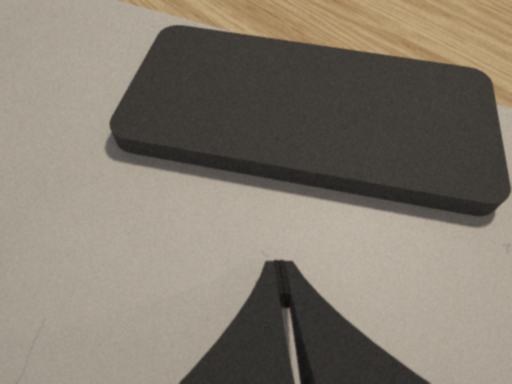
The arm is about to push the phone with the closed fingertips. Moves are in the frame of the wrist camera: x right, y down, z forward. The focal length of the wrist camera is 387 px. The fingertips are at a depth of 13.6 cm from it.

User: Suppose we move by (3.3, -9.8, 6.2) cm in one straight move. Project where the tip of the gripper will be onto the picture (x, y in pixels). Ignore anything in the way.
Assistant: (335, 51)

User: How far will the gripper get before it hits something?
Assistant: About 3.7 cm

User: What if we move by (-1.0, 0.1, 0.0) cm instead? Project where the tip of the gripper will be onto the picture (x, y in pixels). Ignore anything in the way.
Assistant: (249, 270)
